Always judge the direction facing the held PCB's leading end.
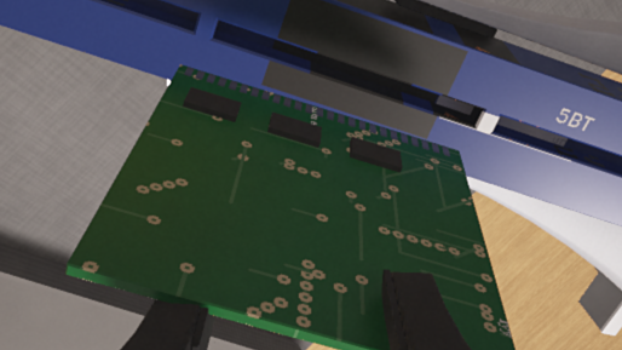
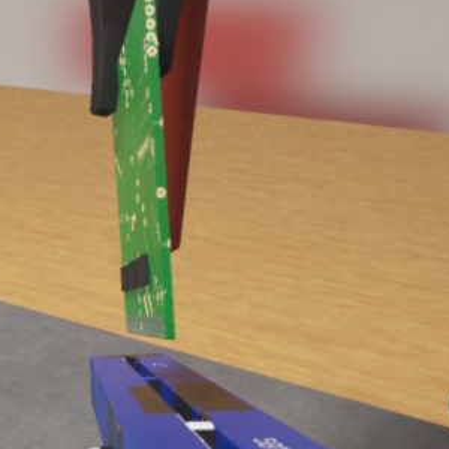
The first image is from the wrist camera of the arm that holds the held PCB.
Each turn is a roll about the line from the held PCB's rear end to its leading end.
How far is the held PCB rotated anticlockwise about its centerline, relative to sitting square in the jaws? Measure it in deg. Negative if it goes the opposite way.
+16
